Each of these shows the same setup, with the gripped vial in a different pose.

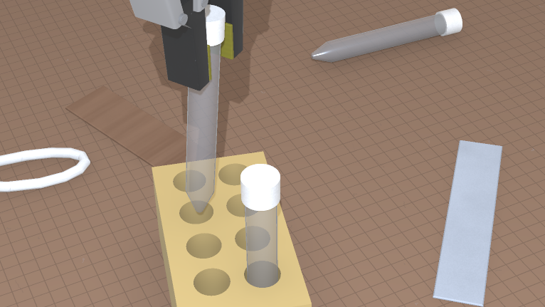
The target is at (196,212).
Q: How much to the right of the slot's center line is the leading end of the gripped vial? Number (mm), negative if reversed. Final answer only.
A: 1
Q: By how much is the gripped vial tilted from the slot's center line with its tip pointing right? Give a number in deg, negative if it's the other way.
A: -5
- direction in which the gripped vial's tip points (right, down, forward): [-0.03, 0.83, 0.56]

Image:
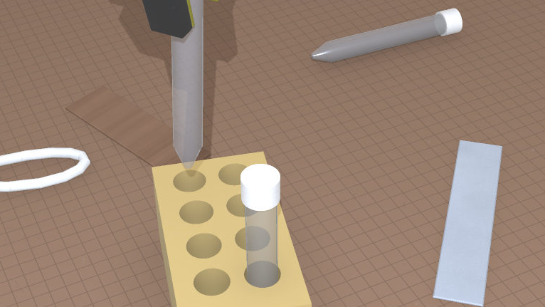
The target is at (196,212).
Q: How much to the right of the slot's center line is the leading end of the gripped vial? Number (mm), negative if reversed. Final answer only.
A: -2
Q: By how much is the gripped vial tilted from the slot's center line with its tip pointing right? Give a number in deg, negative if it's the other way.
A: -3
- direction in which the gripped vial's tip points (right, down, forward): [-0.01, 0.84, 0.55]

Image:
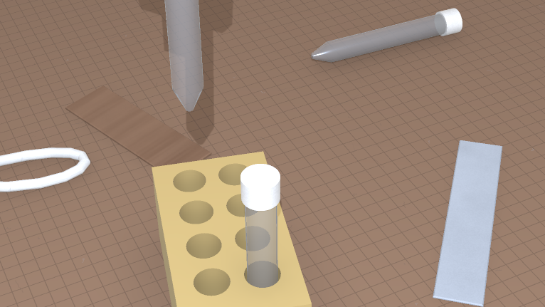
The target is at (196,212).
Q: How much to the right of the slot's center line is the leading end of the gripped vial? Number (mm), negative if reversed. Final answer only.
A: 0
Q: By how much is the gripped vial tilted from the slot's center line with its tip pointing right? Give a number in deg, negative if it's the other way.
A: 0
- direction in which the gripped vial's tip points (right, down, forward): [0.04, 0.77, 0.64]

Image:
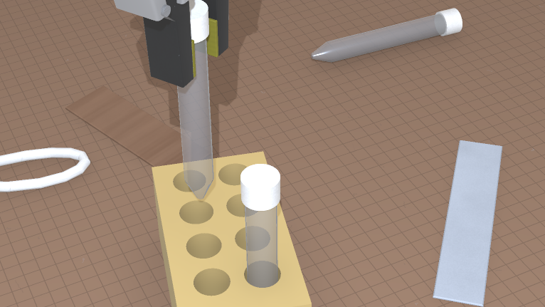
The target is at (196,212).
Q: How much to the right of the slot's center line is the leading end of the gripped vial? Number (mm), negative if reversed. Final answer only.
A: 2
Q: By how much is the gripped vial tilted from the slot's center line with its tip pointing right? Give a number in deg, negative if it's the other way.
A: 0
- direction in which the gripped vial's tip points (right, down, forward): [0.04, 0.76, 0.65]

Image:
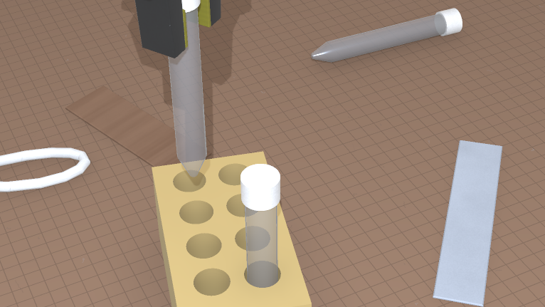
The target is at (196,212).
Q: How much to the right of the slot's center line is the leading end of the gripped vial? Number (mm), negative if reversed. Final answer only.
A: 0
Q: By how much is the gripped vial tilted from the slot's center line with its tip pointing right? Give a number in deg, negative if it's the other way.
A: 0
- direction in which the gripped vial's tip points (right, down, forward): [0.05, 0.77, 0.64]

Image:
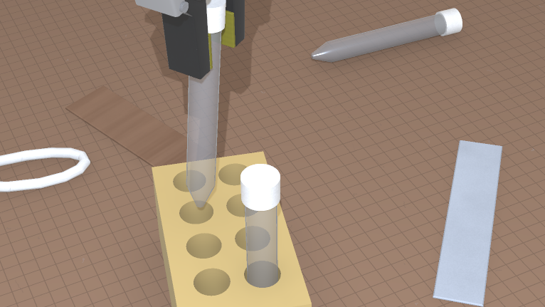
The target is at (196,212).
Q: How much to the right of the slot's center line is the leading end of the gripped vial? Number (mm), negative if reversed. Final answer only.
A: 2
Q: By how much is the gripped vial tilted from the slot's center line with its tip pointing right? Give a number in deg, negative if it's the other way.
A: -5
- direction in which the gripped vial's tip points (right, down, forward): [-0.03, 0.86, 0.51]

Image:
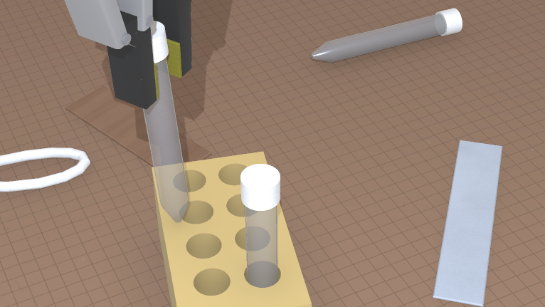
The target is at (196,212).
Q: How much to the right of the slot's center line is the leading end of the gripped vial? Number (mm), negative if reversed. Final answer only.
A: -9
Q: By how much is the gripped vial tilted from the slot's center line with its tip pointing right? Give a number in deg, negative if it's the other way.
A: 3
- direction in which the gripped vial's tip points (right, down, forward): [0.11, 0.80, 0.60]

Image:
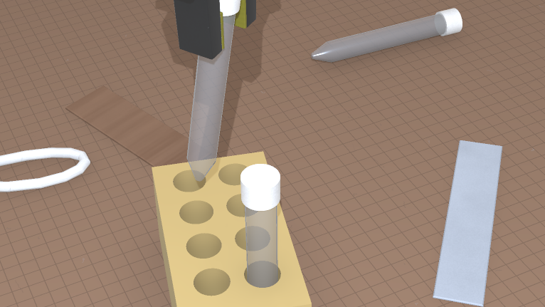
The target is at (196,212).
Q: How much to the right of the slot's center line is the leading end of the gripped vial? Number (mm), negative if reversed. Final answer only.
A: 2
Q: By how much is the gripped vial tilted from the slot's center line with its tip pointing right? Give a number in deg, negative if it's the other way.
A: -9
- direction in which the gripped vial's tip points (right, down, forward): [-0.10, 0.79, 0.60]
